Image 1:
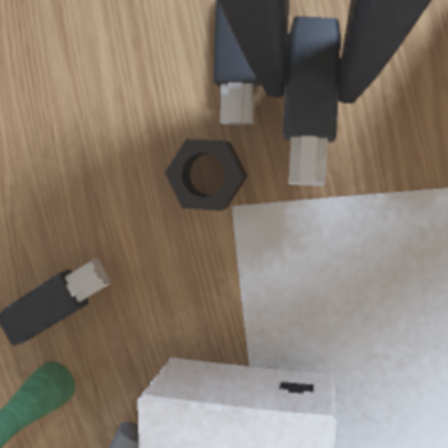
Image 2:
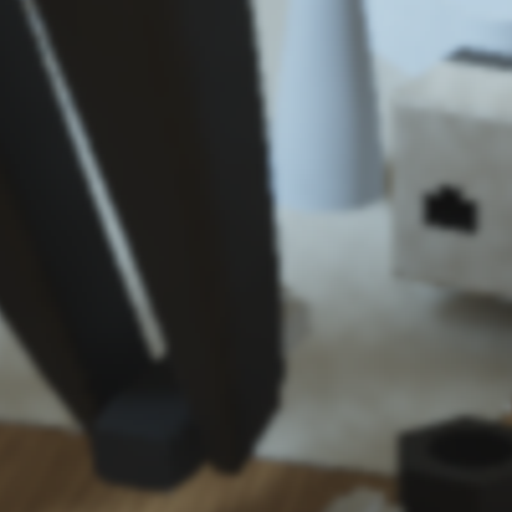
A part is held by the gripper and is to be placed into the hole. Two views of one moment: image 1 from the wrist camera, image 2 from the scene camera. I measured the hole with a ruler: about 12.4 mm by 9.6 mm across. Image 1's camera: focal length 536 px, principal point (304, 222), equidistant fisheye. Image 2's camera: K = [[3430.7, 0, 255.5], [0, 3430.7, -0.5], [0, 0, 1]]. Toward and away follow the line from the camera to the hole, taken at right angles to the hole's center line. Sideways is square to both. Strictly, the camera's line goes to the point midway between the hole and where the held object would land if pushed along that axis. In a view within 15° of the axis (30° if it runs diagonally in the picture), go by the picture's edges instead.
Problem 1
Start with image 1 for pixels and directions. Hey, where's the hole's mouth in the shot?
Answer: (296, 386)
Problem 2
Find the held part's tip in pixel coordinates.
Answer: (306, 184)
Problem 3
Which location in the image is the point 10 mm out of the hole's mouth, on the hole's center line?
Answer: (298, 361)
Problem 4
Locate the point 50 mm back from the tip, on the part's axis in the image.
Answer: (315, 38)
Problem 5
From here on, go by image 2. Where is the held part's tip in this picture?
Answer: (282, 310)
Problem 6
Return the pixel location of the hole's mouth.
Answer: (449, 213)
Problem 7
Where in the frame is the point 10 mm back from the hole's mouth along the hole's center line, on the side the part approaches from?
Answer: (427, 229)
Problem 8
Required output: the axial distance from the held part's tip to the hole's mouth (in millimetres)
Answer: 72.4 mm
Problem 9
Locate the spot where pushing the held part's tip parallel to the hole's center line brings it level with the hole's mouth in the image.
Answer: (459, 187)
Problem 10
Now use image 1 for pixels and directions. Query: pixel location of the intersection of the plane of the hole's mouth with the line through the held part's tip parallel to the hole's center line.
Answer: (290, 392)
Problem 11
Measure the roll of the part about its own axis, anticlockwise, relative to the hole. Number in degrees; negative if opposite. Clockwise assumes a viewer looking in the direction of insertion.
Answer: +2
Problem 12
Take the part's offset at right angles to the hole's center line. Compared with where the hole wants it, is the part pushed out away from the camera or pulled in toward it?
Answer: Pulled in
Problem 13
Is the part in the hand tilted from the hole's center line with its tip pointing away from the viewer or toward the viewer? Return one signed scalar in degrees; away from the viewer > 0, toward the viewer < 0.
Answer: -7
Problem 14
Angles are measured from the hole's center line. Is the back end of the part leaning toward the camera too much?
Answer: No
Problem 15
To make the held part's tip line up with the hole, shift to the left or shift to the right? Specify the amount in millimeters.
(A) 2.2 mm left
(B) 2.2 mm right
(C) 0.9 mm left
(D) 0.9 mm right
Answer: B
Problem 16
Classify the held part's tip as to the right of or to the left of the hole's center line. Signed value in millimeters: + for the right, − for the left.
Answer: -2.2
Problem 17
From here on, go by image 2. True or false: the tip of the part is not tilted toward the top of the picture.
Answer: False
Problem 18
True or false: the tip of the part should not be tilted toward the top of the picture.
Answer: True
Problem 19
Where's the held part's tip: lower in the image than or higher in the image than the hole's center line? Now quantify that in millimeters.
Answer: Higher, 3.2 mm
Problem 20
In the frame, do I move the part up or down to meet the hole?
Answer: down
